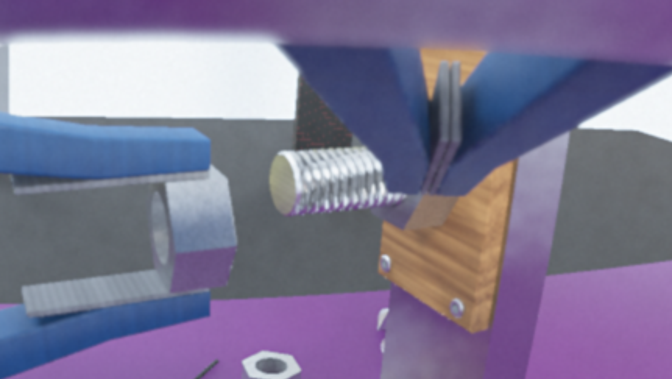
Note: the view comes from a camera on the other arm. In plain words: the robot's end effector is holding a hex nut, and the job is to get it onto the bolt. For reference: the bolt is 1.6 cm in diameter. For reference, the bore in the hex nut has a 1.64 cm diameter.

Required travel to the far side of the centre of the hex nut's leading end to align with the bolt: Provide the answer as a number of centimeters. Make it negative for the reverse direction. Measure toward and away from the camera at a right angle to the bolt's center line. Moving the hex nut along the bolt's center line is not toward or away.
-0.26

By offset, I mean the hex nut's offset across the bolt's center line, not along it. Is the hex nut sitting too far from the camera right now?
Yes

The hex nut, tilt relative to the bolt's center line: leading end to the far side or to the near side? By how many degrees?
near side, 3°

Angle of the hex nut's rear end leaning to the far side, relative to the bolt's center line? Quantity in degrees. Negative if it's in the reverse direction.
3

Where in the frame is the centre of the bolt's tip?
(282,184)

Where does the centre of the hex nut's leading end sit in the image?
(216,222)

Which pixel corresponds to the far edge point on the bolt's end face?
(270,185)

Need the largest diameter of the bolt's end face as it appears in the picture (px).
61 px

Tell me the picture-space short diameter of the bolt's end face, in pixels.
26 px

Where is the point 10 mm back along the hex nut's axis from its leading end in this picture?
(174,226)

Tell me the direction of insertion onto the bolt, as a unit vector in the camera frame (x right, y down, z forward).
[0.84, -0.05, 0.55]

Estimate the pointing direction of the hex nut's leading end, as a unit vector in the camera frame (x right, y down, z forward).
[0.86, -0.07, 0.50]

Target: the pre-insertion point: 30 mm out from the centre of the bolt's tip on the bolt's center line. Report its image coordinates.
(161,193)

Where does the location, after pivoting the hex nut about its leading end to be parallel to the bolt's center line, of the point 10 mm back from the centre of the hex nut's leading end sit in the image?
(175,226)

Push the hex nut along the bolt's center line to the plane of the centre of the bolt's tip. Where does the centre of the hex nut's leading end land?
(280,216)

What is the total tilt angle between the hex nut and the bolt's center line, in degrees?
3°
